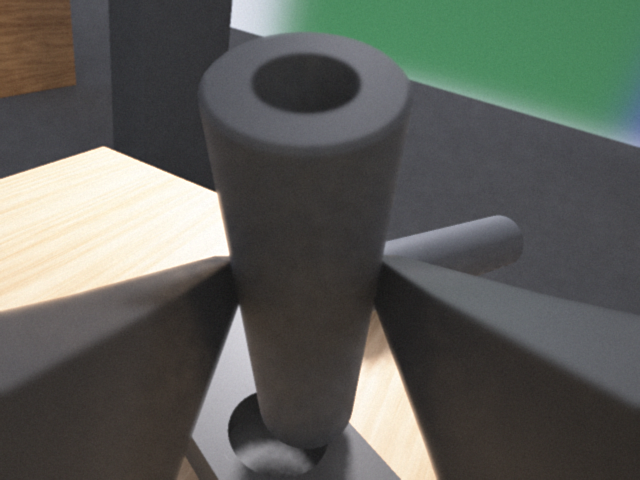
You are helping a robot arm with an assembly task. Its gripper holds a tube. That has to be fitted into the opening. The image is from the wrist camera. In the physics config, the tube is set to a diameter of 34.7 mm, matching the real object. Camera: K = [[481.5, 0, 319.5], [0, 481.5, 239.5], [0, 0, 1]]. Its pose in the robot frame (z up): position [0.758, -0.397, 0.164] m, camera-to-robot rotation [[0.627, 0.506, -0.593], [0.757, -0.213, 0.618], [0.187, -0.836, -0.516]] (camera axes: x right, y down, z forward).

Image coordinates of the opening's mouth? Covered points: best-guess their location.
[279, 429]

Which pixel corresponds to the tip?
[306, 400]

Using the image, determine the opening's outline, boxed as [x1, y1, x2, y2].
[228, 389, 328, 477]

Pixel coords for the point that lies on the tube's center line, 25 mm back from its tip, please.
[306, 370]

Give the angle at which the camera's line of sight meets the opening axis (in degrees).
37

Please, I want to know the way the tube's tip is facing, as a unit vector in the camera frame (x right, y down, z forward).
[-0.02, 0.64, 0.76]

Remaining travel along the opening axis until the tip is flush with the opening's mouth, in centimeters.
0.6 cm

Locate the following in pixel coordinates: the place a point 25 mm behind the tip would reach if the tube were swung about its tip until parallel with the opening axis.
[319, 351]

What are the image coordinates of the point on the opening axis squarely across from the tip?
[281, 418]

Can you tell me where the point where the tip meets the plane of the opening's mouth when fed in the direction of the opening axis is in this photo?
[303, 411]

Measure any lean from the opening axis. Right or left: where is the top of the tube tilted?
left

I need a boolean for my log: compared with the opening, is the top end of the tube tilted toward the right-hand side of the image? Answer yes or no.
no

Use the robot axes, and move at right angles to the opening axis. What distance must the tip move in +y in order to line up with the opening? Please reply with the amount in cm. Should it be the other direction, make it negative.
-1.3

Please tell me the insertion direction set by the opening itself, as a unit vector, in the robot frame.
[0.00, 0.00, -1.00]

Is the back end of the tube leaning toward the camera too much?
Yes

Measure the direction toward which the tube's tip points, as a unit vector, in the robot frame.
[-0.14, 0.32, -0.94]

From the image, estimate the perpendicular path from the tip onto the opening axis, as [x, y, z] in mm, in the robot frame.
[1.6, -12.7, 0.0]

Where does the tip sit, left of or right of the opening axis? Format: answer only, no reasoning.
right

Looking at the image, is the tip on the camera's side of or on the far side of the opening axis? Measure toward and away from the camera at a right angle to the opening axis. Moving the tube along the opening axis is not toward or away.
far side

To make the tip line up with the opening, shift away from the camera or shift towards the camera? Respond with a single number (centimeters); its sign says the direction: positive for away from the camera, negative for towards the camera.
-1.1
